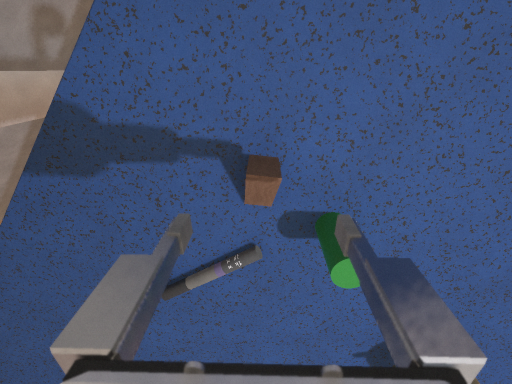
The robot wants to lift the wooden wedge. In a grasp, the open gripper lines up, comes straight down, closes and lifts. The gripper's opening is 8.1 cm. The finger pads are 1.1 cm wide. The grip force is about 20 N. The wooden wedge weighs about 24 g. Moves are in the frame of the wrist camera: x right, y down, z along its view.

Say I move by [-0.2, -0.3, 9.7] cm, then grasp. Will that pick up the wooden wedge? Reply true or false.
false

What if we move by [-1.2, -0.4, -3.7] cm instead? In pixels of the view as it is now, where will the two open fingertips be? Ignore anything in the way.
[137, 224] and [335, 225]

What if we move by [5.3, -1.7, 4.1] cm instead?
[278, 192] and [390, 193]

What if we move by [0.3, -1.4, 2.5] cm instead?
[206, 197] and [328, 198]

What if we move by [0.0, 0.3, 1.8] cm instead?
[199, 223] and [326, 224]
